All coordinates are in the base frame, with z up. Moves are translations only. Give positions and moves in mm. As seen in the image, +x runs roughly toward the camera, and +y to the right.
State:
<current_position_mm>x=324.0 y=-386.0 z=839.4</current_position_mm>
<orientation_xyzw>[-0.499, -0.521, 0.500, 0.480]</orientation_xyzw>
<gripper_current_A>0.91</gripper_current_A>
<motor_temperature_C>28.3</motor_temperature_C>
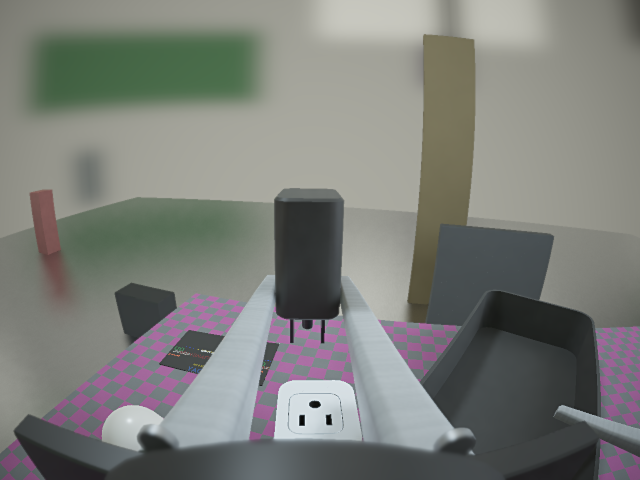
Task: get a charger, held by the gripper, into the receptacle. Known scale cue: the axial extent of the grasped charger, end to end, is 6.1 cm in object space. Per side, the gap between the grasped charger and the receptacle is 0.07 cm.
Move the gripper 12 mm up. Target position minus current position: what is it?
x=0.0 y=0.0 z=12.0
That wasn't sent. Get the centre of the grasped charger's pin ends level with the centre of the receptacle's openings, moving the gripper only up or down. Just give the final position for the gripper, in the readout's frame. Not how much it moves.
x=324.0 y=-386.0 z=796.7
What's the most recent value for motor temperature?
28.3 C
